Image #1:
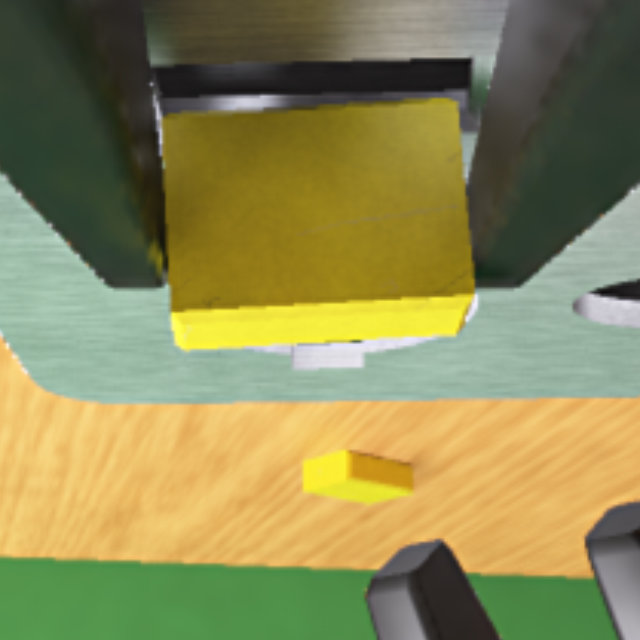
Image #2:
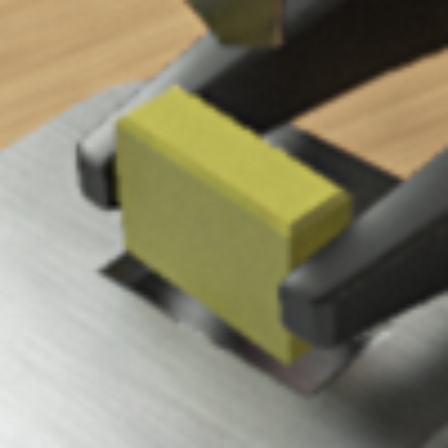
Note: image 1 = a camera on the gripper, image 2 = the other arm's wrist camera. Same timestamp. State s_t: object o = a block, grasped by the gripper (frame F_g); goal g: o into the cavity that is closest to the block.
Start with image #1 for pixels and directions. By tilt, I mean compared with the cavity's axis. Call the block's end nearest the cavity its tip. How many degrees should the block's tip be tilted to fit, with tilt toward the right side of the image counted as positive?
3°
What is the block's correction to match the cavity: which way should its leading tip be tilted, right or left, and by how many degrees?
Right, 3 degrees
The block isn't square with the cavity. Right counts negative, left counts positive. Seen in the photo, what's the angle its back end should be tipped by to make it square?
3°
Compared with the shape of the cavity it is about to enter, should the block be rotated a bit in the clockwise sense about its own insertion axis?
No
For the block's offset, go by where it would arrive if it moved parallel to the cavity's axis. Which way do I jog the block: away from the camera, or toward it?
toward
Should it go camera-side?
Yes.
